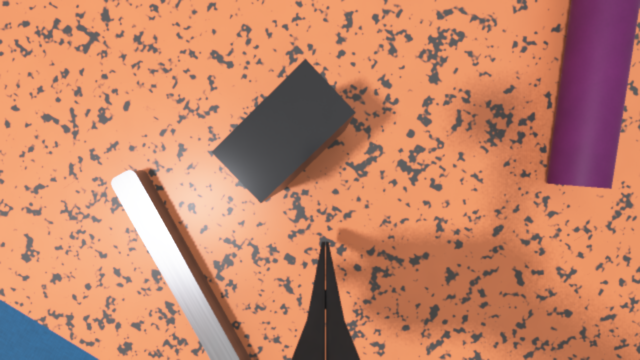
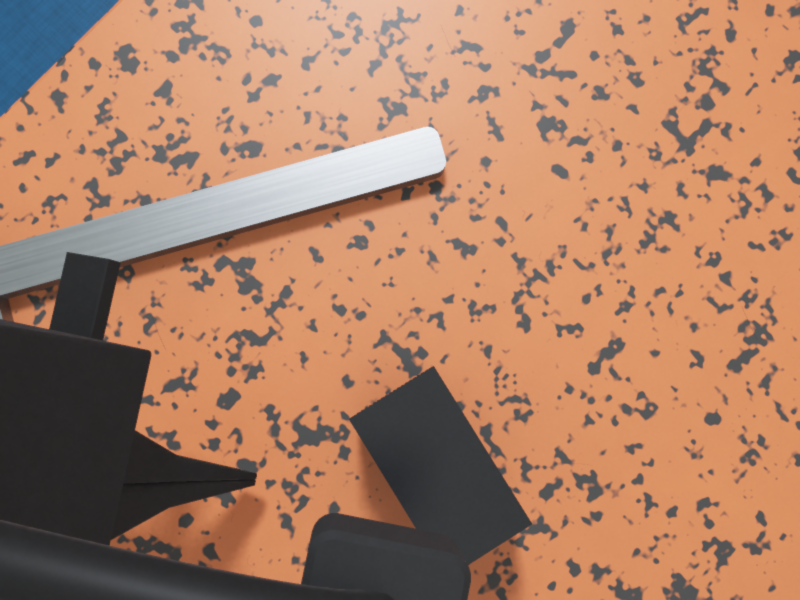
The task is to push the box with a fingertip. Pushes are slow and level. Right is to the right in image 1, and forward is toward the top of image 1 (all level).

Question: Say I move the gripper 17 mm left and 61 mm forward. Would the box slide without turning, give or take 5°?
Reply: Yes.

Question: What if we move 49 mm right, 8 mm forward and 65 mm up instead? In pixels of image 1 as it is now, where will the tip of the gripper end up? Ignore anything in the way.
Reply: (453, 283)

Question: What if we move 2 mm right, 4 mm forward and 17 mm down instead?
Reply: (327, 233)
